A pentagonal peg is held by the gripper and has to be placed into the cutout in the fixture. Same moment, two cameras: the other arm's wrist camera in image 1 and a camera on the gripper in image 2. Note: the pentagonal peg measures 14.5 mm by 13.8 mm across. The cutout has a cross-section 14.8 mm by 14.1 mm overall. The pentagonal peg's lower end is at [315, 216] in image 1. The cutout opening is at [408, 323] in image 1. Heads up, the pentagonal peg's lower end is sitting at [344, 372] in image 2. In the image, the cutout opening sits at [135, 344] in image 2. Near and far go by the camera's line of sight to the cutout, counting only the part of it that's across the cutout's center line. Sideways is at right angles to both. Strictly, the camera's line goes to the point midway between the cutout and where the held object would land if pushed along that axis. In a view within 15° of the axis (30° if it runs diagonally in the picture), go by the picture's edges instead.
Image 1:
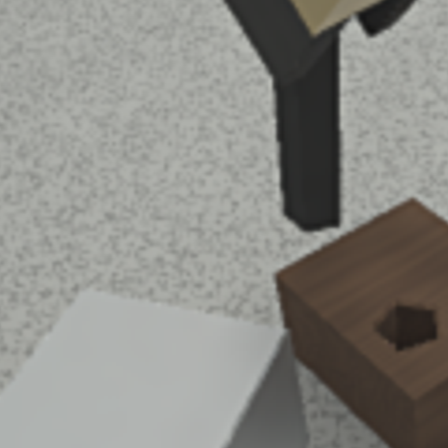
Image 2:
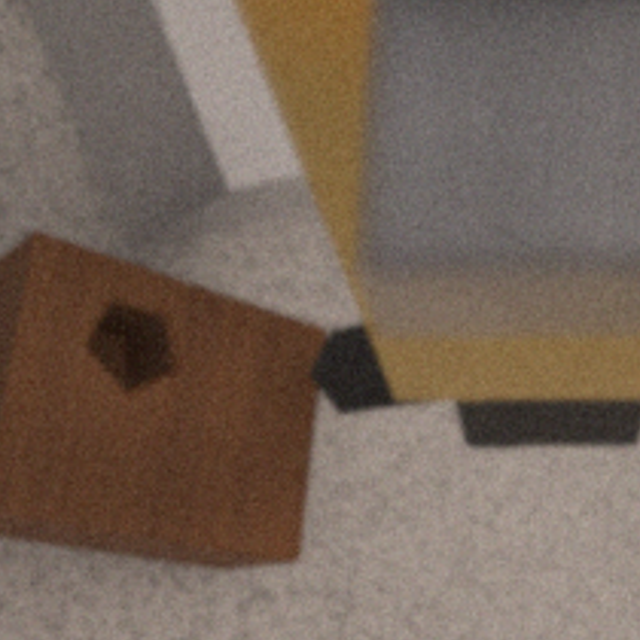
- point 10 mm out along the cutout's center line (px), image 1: [406, 292]
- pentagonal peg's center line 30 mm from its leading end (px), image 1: [310, 101]
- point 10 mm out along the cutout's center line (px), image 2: [162, 331]
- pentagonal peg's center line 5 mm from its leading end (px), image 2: [360, 369]
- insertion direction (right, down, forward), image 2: [-0.70, 0.13, 0.70]
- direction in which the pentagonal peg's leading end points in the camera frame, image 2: [-0.69, 0.05, 0.72]
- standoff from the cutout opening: 12.8 mm
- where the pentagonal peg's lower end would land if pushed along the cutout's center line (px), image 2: [304, 385]
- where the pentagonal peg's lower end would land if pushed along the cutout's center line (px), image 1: [321, 257]
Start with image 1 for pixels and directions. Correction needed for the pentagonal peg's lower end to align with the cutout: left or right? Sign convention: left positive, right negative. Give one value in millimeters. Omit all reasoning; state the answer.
-18.9
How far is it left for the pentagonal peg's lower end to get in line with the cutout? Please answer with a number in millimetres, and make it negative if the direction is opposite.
-18.9
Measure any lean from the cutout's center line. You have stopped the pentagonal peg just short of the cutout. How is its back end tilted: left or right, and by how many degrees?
Right, 4.3°
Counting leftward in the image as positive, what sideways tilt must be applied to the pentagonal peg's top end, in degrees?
4.3°
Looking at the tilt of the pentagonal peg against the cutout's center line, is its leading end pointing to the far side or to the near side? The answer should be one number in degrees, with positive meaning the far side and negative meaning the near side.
-2.4
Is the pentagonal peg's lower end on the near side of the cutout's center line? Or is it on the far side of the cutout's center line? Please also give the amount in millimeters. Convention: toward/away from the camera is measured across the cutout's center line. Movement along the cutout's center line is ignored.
far side, 25.3 mm
